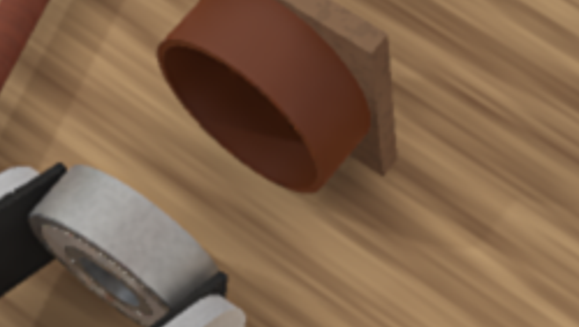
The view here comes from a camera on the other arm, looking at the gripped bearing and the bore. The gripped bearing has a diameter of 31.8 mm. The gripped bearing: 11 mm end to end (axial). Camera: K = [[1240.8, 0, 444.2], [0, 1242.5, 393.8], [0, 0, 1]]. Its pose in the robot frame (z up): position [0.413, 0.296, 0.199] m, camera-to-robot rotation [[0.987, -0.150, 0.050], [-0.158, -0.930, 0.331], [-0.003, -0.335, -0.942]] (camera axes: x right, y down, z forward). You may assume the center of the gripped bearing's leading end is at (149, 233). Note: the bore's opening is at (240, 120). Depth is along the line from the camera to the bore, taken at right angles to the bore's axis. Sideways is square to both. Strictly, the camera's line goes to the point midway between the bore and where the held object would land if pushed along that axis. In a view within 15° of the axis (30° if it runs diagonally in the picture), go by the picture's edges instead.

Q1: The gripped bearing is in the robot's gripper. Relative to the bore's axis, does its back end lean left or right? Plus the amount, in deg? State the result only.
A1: right, 1 deg
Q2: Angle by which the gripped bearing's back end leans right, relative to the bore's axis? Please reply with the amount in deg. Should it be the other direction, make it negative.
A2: 1
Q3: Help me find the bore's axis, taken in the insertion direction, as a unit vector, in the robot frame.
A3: [0.70, 0.71, 0.00]
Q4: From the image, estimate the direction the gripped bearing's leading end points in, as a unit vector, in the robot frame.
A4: [0.68, 0.73, -0.01]
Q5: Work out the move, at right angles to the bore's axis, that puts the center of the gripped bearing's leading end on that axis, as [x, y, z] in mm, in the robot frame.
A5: [0.1, -0.1, 2.6]
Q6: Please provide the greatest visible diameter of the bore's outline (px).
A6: 199 px
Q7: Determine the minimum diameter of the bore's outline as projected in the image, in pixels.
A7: 64 px
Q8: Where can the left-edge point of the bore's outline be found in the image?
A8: (164, 51)
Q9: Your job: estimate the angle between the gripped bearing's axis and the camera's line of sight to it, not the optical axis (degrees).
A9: 76 deg
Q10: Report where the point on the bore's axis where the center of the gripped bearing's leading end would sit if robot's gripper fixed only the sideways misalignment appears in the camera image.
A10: (146, 226)
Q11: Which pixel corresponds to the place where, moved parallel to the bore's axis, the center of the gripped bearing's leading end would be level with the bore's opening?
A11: (242, 128)
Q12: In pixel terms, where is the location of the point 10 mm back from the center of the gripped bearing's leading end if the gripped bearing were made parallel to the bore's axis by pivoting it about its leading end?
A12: (109, 278)
